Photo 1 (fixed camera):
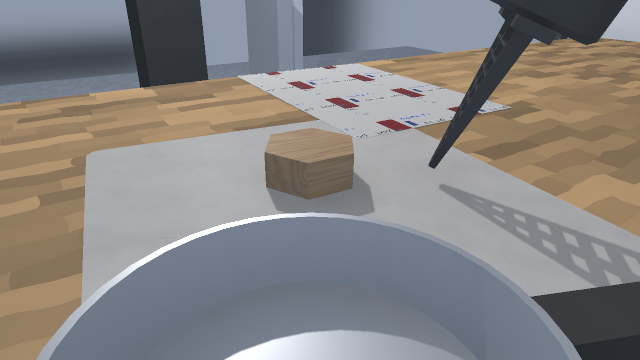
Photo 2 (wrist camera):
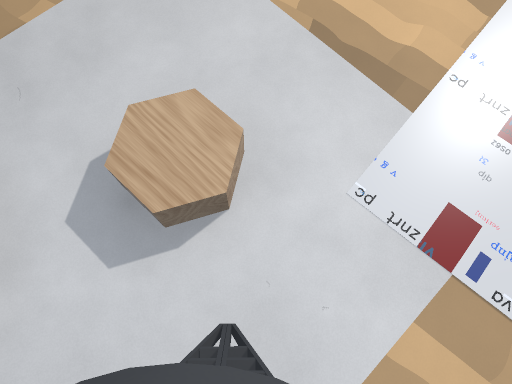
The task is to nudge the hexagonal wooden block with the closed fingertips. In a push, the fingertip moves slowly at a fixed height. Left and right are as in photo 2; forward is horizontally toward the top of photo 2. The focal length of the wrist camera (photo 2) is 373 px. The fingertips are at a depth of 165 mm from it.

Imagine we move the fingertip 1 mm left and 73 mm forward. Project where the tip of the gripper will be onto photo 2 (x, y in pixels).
(230, 176)

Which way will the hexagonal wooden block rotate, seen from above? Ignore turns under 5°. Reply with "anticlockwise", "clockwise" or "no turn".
anticlockwise

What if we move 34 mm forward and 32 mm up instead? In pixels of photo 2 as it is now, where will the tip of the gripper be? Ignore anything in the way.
(225, 235)

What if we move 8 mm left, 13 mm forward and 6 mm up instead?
(209, 297)

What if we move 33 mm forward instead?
(229, 253)
